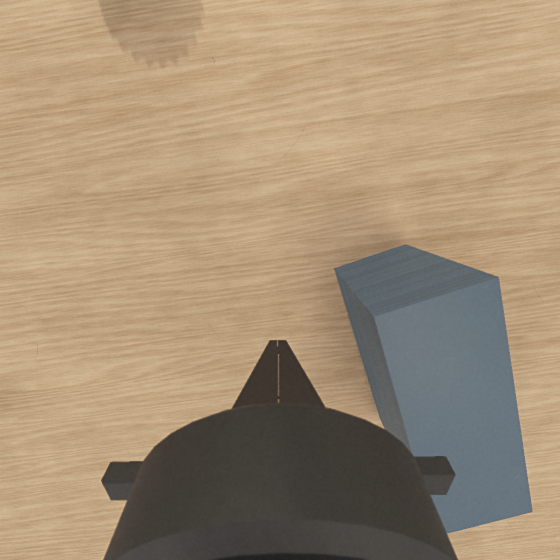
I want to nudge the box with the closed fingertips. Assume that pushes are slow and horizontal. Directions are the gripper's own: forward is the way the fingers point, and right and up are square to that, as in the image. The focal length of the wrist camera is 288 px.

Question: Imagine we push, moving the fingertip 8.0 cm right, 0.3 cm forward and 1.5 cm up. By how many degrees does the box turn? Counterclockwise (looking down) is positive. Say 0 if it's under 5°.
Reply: -26
